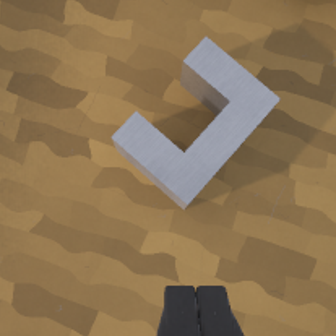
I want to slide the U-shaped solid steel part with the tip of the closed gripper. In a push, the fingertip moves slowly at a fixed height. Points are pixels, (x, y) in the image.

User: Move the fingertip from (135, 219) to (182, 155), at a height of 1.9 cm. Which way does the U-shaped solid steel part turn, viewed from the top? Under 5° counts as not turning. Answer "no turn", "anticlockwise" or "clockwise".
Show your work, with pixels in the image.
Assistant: In the image, it goes mostly up.
The center of mass is at (200, 131).
The push's line passes through the center of mass.
Pushing up, through the center of mass, slides it with almost no turn.
Answer: no turn
